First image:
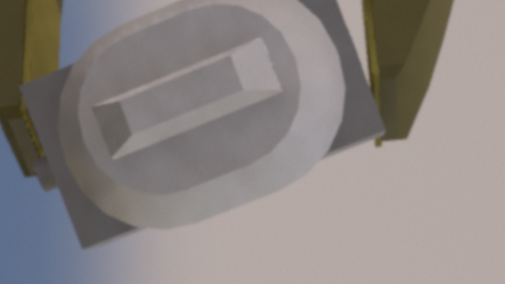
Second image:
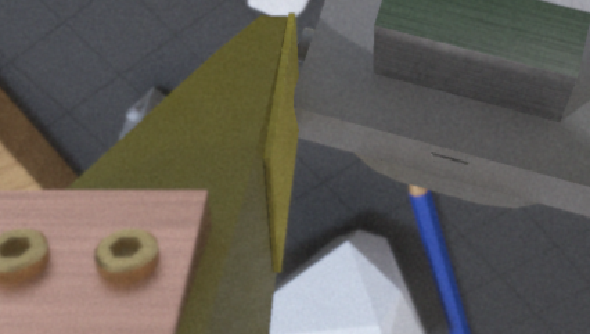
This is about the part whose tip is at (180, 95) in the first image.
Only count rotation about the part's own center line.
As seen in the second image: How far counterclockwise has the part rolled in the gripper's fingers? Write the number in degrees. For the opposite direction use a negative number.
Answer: -16

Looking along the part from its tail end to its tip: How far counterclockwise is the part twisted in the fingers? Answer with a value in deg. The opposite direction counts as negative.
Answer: -16

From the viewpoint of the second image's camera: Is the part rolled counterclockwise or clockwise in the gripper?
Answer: Clockwise
